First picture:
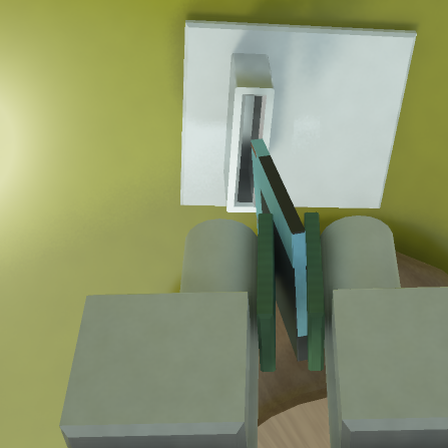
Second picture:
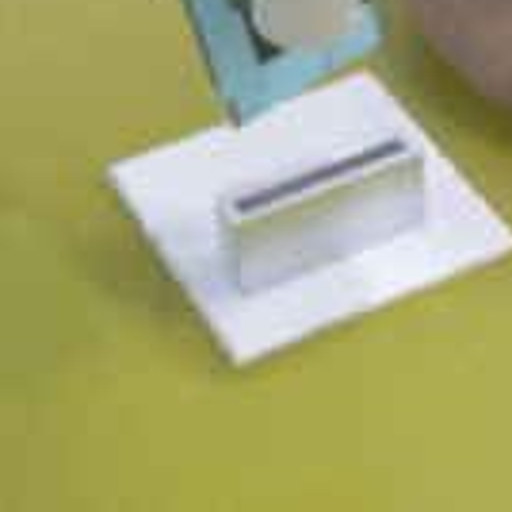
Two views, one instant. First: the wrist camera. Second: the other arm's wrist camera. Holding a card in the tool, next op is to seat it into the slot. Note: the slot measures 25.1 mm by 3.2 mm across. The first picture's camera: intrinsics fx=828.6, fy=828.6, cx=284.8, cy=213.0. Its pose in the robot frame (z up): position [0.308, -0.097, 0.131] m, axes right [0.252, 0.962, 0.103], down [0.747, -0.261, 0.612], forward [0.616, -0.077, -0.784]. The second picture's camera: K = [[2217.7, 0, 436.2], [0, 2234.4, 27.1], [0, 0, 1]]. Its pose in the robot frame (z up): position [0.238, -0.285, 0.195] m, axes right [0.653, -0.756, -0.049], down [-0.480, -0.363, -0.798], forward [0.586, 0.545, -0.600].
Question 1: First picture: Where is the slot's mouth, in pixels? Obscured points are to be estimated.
[249, 153]
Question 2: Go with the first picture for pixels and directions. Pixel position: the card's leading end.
[260, 198]
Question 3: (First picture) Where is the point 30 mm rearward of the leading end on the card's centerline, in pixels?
[298, 292]
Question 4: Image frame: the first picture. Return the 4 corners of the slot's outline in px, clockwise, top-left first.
[245, 97], [262, 98], [252, 204], [237, 204]
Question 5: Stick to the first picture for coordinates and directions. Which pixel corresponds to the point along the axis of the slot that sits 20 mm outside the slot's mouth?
[257, 215]
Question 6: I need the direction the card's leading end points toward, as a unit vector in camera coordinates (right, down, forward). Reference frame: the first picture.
[-0.22, -0.49, 0.84]
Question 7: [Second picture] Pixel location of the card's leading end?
[305, 83]
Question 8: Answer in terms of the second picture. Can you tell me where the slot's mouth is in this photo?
[318, 172]
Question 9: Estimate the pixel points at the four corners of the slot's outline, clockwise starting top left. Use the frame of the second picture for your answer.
[231, 197], [393, 134], [403, 147], [241, 211]
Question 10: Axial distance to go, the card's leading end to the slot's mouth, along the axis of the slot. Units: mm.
15.0 mm
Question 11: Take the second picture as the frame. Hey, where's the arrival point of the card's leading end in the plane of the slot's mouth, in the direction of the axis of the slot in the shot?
[314, 168]
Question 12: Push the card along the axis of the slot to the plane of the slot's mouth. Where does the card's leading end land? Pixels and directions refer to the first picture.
[254, 152]
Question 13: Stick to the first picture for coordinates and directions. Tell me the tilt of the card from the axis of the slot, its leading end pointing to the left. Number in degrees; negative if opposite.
7
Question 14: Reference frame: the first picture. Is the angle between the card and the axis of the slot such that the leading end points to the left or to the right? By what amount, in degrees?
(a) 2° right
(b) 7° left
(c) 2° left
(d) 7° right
b
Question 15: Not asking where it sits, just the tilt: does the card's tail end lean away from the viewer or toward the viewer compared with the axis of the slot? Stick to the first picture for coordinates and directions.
toward
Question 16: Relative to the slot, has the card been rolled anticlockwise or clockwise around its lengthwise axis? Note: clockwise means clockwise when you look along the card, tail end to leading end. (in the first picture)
anticlockwise
